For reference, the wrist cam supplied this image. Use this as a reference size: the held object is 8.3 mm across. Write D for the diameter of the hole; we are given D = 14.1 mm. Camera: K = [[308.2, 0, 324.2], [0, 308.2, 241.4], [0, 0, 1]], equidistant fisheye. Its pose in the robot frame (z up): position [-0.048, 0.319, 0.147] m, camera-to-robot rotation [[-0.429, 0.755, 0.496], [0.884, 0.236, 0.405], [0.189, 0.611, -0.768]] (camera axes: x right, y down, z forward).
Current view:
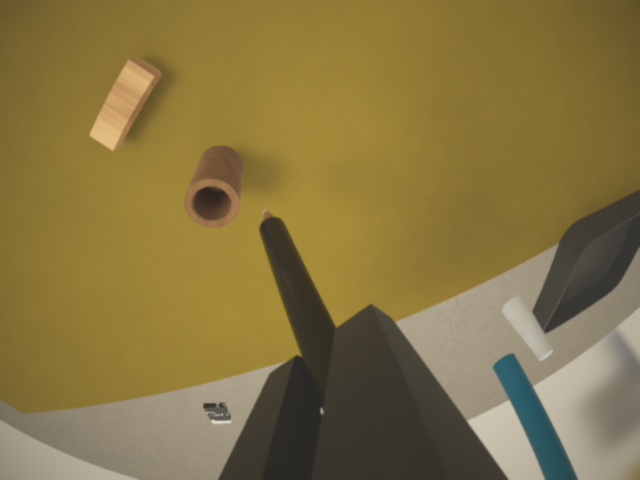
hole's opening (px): [211, 204]
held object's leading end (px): [265, 210]
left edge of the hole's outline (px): [192, 203]
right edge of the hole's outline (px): [231, 206]
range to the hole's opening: 11.1 cm
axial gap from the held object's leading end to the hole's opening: 0.0040 m
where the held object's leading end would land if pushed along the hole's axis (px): [264, 204]
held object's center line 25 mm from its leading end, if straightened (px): [268, 257]
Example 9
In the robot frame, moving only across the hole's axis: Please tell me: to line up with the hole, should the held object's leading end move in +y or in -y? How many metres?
0.0181 m -y
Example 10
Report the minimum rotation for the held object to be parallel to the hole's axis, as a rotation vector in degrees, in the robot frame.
[5, 9, 0]
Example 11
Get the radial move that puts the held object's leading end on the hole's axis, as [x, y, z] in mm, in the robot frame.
[6.0, -18.1, 0.0]
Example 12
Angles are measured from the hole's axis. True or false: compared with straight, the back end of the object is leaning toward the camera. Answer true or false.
true
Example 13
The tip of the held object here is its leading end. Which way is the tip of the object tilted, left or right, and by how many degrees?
Left, 6.6 degrees
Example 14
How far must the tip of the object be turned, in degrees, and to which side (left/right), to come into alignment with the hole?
6.6 degrees, right
